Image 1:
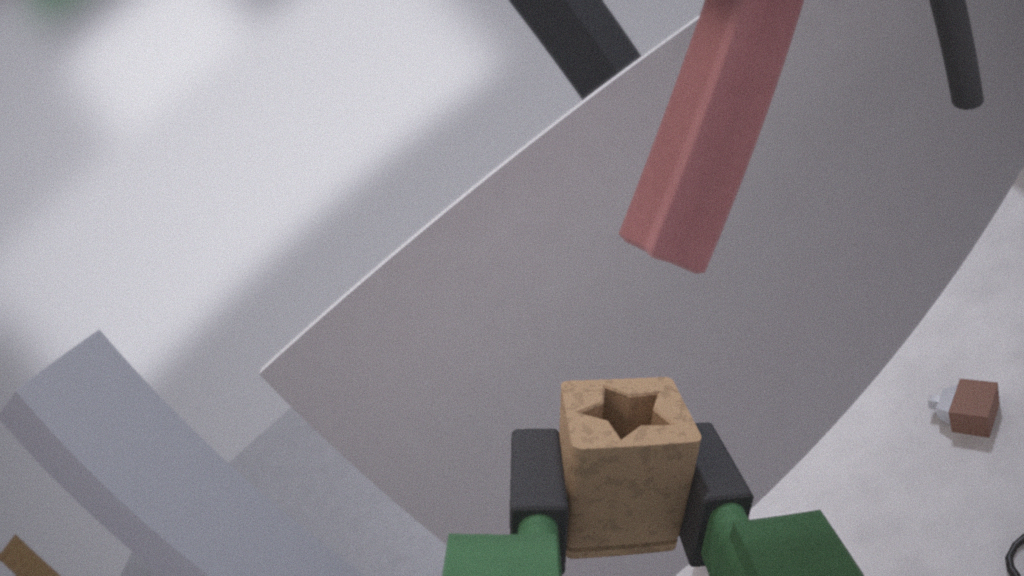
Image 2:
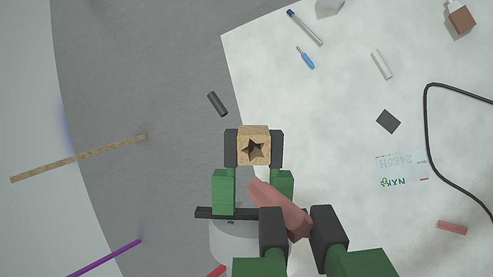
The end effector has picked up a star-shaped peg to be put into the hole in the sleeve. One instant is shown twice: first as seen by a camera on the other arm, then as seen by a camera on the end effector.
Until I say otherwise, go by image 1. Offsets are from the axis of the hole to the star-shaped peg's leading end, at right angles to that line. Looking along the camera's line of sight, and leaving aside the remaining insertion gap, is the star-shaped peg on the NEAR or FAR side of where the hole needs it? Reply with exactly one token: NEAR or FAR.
NEAR
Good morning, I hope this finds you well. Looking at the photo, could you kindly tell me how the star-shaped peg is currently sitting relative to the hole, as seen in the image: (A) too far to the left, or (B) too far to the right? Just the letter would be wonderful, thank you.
B
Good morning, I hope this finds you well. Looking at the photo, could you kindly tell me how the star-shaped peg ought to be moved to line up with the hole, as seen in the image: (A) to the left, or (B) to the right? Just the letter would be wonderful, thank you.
A
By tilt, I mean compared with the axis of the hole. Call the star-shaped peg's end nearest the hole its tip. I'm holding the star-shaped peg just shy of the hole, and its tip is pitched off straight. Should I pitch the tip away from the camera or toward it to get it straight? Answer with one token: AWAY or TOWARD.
AWAY
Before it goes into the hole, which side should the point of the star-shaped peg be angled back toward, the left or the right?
It should be angled back toward the right.
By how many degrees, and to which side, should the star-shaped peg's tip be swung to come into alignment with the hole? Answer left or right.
18 degrees, right
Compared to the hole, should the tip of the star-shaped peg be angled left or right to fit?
Right.
